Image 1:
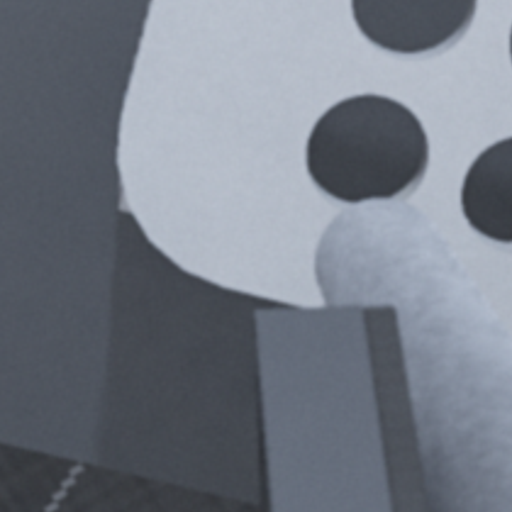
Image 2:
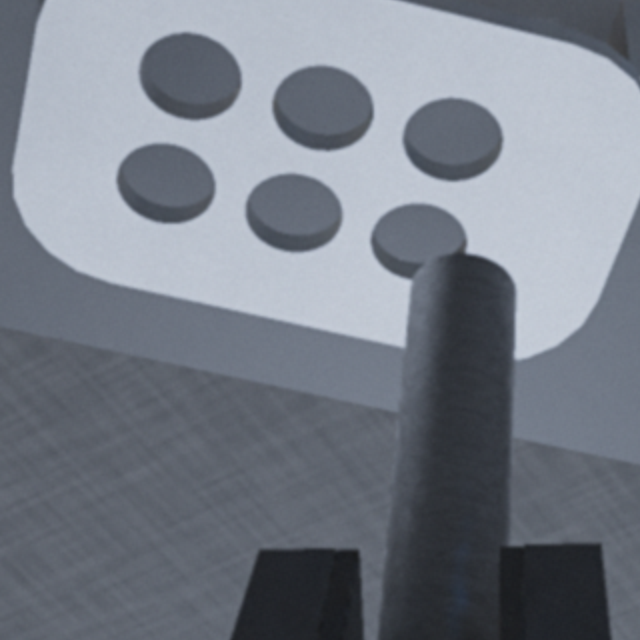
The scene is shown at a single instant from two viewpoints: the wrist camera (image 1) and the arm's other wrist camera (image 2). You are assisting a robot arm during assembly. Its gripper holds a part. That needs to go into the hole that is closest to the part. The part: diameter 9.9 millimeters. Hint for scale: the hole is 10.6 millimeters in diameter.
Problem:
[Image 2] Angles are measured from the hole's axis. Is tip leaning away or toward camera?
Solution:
toward
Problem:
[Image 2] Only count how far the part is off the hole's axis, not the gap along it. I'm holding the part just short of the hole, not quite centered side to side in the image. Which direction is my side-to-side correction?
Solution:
Leftward.
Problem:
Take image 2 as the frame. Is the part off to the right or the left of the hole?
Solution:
It's off to the right.
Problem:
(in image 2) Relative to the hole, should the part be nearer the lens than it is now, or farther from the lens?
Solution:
Farther
